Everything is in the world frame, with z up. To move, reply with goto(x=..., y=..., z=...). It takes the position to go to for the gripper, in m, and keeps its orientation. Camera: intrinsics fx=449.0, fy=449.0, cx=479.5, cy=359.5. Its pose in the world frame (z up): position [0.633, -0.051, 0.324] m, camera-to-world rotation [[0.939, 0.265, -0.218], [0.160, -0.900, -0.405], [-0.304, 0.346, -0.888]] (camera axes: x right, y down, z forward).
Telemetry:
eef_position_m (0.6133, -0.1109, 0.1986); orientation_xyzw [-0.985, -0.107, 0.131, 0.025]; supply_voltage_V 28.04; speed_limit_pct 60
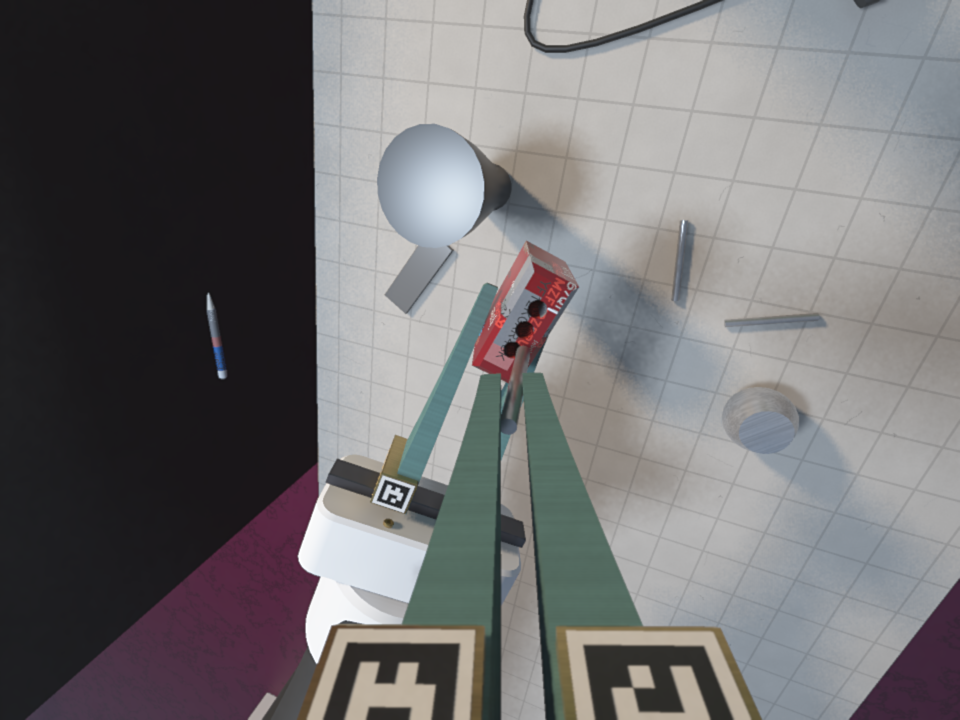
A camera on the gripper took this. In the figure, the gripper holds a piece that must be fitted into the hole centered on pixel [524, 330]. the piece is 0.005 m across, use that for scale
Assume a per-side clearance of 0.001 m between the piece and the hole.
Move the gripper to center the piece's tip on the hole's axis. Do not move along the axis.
goto(x=0.6123, y=-0.1030, z=0.1991)
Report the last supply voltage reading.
28.04 V
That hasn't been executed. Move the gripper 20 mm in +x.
goto(x=0.6333, y=-0.1109, z=0.1986)
